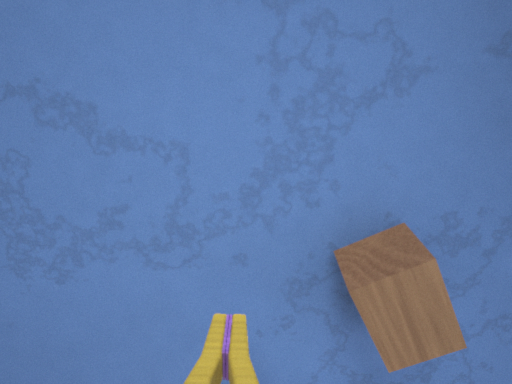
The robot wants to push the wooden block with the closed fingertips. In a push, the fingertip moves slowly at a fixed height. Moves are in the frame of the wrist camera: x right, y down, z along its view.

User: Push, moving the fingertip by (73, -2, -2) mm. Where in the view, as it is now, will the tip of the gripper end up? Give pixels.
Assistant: (404, 324)

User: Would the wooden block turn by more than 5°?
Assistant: Yes

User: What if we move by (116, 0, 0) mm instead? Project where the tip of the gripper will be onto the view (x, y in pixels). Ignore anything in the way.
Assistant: (505, 327)

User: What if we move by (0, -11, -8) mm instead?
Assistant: (228, 308)

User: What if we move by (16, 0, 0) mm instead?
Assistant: (267, 327)

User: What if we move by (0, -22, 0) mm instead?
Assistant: (229, 274)
